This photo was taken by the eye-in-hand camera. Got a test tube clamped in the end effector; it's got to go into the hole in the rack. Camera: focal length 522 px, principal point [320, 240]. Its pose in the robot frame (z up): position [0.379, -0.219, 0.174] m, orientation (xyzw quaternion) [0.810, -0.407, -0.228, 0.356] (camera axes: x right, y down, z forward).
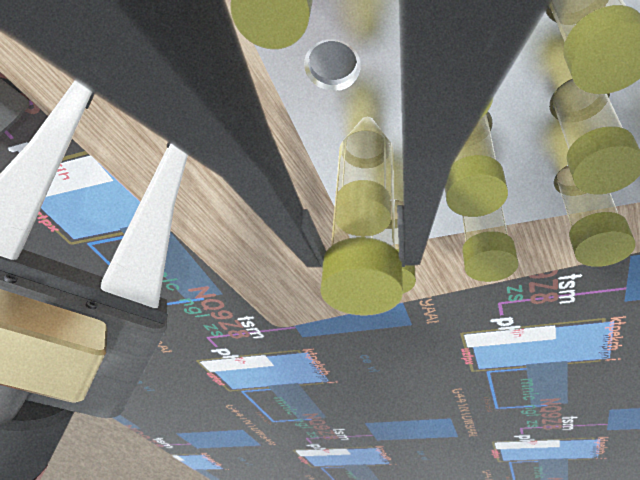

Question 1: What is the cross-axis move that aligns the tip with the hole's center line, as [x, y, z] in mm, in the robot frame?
[-3.7, 14.5, 0.0]
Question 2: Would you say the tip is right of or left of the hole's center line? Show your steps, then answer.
Tip at [367, 121], hole at [332, 65]
Gap along the axis ≈ 26.3 mm
Pushed straight in, it lands at [368, 79]
Its miss has a component of 37.3 px right
Scale that way ≈ 2.64 px/mm
Offset = 37.3 / 2.64 = 14.1 mm
Answer: Right
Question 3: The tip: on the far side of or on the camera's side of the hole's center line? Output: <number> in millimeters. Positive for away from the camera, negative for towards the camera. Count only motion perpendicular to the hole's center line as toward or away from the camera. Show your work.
Tip at [367, 121], hole at [332, 65]
Gap along the axis ≈ 26.3 mm
Pushed straight in, it lands at [368, 79]
Its miss has a component of 11.3 px away from the camera
Scale that way ≈ 2.35 px/mm
Offset = 11.3 / 2.35 = 4.8 mm
Answer: 4.8
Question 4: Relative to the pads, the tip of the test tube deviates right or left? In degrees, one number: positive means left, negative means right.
0
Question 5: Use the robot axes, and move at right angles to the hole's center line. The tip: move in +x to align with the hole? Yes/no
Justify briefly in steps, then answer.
Move right ≈ -14.1 mm, along [0.55, -0.84, 0.00]
Move away from the camera ≈ -4.8 mm, along [-0.84, -0.55, 0.00]
x: -14.1 × 0.55 + -4.8 × -0.84 = -3.7 mm
Answer: No
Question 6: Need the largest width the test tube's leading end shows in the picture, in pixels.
13 px
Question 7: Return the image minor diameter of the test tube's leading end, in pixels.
10 px
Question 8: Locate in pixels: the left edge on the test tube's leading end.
[360, 121]
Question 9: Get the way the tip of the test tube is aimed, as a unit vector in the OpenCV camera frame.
[0.08, -0.76, 0.64]
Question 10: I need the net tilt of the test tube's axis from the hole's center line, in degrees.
0°
